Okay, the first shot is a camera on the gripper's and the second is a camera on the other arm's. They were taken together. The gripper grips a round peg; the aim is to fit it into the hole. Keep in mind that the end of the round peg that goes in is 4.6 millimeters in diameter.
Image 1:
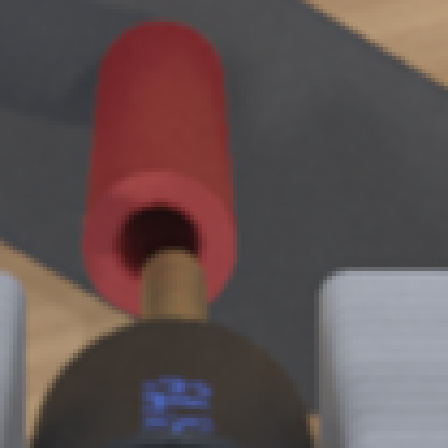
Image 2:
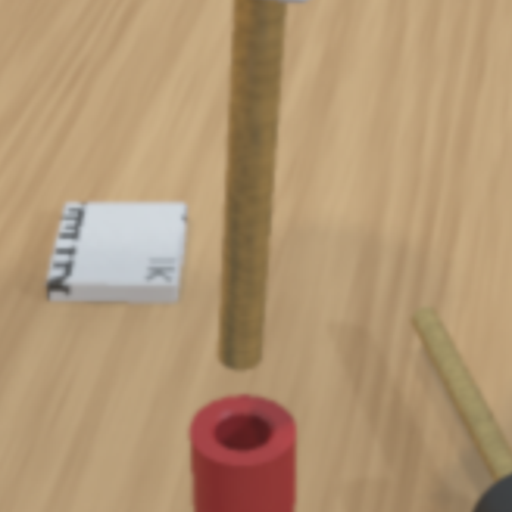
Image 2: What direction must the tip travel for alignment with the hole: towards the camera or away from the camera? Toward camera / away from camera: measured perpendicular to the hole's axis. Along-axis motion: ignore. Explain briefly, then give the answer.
Image 2: tip at [239, 355], hole at [242, 429]
Image 1: tip at [173, 282], hole at [159, 246]
Let g be the gap along the axis, d the offset away from image 2's camera, and s the offset to the right in image 2
s ≈ -0.2 mm
In image 2 it looks 7.4 mm out along the axis: 0.75 g + 0.67 d = 7.4
In image 1 it looks 1.0 mm across the axis (right is positive): -0.88 d - 0.48 s = 1.0
Solving: g = 10.8 mm, d = -1.0 mm
Answer: away
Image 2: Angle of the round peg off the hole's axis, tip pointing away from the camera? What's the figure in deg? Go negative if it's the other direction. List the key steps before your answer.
If it were straight, the round peg would be seen about 51° from end-on
It's seen about 49° from end-on
Its back end leans 51 - 49 = 2° towards the camera, so its tip points away from the camera
Answer: 2
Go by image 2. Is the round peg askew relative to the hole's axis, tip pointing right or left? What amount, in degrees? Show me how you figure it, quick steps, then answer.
Tip at [239, 355]
30 mm back along its center line: [254, 99]
If it were straight, that would be at [234, 94]
The difference has a component of 19.8 px right
At about 11.37 px/mm, that's 19.8 / 11.37 = 1.7 mm
Its back end leans asin(1.7 / 30) = 3° that way, so its tip points left
Answer: 3° left
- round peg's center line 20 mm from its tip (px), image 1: [172, 349]
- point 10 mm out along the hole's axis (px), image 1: [158, 283]
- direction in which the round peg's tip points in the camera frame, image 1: [0.00, -0.20, 0.98]
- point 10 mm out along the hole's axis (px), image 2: [241, 356]
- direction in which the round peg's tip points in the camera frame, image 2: [0.01, 0.74, 0.67]
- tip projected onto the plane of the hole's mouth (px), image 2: [241, 436]
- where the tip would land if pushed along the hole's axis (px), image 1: [173, 241]
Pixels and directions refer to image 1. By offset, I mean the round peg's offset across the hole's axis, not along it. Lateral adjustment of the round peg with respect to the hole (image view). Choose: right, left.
Left
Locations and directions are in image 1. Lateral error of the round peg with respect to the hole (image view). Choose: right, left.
Right
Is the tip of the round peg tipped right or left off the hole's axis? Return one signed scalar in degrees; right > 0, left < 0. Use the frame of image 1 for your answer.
0
